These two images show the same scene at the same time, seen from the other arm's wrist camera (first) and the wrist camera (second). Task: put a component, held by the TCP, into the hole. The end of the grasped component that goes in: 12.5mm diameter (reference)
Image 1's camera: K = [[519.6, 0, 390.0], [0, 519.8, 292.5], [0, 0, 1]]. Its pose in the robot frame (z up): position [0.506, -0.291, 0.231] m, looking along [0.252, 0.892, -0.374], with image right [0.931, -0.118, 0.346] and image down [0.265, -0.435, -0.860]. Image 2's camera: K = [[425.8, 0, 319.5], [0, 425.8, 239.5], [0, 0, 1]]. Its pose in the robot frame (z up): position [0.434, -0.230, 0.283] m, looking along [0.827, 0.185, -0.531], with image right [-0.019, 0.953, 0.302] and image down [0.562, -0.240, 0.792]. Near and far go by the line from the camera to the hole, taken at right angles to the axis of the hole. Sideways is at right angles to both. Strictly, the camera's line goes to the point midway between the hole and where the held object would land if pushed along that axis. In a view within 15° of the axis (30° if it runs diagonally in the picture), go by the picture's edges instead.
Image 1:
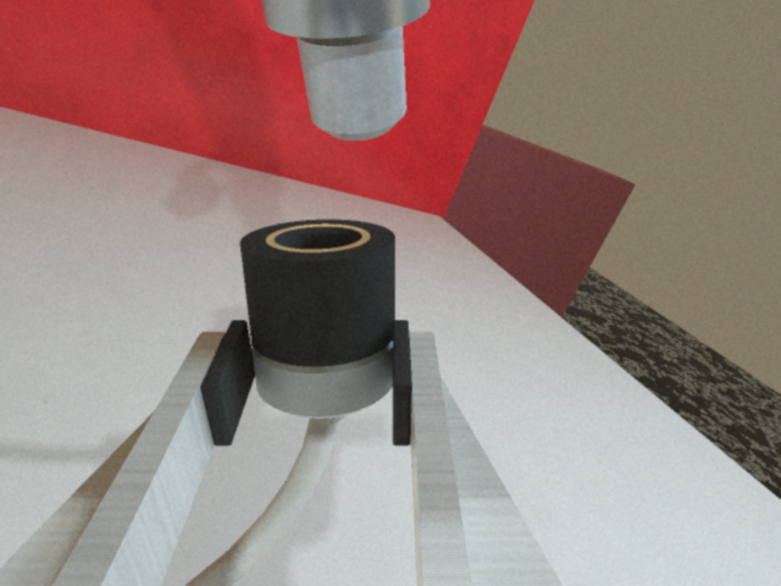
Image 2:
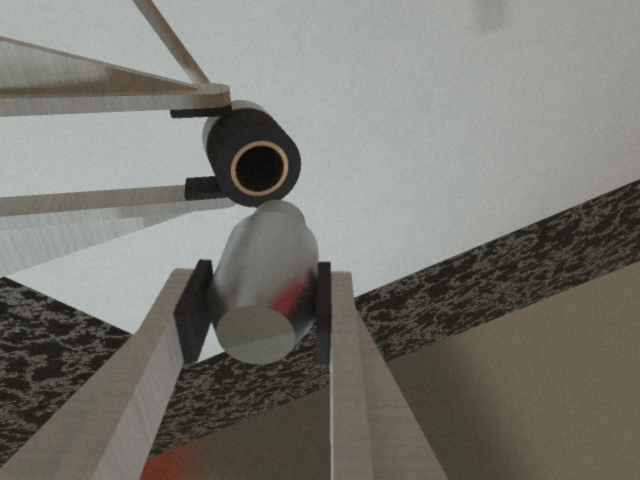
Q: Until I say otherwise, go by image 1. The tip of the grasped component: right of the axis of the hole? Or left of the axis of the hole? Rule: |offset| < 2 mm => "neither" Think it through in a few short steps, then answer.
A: Tip at (360, 124), hole at (318, 237)
Gap along the axis ≈ 15.4 mm
Pushed straight in, it lands at (363, 236)
Its miss has a component of 44.3 px right
Scale that way ≈ 6.96 px/mm
Offset = 44.3 / 6.96 = 6.4 mm
=> right
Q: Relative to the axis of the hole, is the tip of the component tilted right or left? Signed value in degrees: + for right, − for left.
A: 6
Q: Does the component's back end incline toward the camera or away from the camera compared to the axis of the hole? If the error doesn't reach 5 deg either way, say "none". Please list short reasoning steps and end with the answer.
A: If it were straight, the component would be seen about 86° from end-on
It's seen about 64° from end-on
Its back end leans 86 - 64 = 22° toward the camera, so its tip points away from the camera
=> toward
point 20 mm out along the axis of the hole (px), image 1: (310, 87)
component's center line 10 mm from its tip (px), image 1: (351, 46)
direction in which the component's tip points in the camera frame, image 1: [0.07, 0.72, 0.69]
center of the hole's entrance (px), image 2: (260, 169)
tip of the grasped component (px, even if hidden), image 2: (279, 220)
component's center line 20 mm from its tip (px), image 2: (269, 269)
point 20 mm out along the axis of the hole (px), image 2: (283, 206)
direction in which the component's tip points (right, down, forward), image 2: [0.02, -0.51, 0.86]
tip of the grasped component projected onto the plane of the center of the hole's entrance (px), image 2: (262, 191)
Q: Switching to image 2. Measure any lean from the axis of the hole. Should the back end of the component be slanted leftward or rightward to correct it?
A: It should be slanted rightward.
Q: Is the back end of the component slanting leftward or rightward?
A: It slants leftward.
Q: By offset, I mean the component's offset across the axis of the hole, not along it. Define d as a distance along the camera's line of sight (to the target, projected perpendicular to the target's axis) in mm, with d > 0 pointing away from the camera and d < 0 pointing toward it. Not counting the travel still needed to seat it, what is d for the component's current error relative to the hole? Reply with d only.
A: 5.9
